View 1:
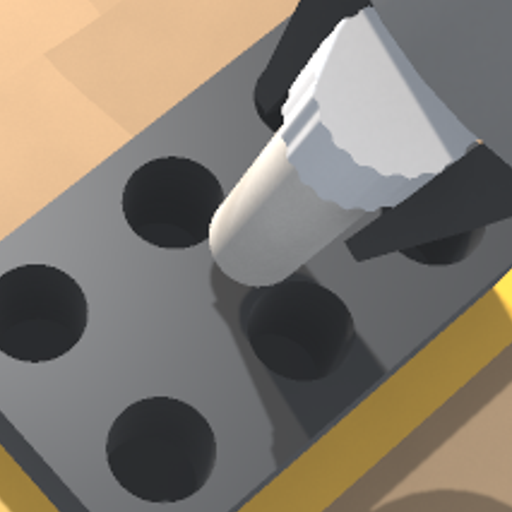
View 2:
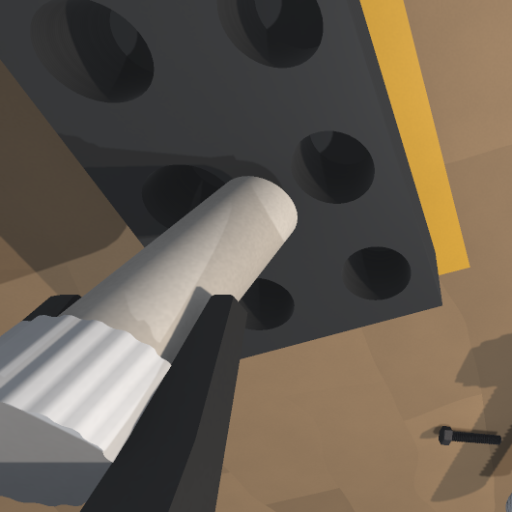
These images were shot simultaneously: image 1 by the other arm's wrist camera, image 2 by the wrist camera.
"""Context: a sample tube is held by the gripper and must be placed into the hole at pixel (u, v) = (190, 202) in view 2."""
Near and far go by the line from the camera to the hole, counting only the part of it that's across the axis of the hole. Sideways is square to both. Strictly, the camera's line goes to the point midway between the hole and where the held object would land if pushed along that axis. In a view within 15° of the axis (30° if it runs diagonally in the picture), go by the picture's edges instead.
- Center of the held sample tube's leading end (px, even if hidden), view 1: (255, 240)
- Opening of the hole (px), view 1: (301, 330)
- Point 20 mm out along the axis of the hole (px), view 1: (330, 283)
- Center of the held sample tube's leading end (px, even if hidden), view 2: (260, 208)
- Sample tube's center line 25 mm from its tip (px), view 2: (196, 273)
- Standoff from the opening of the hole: 6.3 mm
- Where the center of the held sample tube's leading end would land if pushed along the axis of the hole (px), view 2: (267, 196)
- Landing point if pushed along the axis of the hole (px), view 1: (248, 256)
